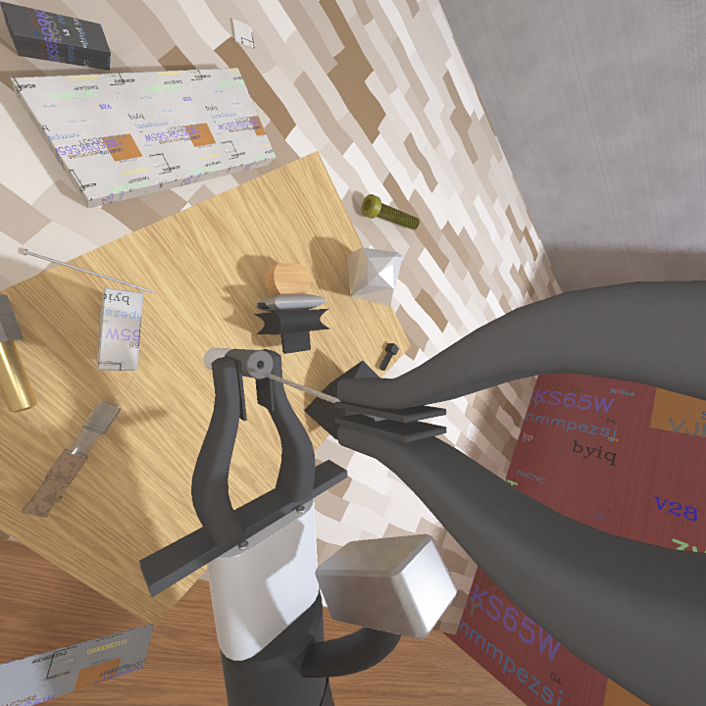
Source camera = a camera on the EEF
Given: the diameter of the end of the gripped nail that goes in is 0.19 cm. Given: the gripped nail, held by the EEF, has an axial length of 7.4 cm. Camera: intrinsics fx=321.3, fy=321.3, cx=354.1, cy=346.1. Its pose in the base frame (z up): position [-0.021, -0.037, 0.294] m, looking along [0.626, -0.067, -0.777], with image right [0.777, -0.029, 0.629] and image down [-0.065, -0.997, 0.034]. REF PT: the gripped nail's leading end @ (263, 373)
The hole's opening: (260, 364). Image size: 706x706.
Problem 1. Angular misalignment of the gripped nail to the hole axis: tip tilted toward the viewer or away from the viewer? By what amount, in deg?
2° away
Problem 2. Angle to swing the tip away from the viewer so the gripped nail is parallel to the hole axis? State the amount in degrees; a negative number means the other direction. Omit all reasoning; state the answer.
-2
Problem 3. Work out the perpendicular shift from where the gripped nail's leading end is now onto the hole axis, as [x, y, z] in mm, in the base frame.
[0.4, 3.8, -0.1]
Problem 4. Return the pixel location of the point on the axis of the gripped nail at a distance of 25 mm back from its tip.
(292, 384)
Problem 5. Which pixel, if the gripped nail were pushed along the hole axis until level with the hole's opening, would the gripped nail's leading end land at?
(260, 372)
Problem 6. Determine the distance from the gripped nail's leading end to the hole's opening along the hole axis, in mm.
3
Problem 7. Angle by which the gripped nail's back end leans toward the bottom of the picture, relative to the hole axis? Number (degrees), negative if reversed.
+6
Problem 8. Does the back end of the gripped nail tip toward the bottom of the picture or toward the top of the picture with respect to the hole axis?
down
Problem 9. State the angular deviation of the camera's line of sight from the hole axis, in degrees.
29
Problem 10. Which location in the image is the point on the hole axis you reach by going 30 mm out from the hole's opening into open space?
(298, 369)
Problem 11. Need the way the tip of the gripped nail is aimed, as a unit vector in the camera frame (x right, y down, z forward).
[-0.66, -0.11, 0.74]
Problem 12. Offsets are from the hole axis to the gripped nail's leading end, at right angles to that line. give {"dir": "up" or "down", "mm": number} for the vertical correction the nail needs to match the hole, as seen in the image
{"dir": "up", "mm": 4}
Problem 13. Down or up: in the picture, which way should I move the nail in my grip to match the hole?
up
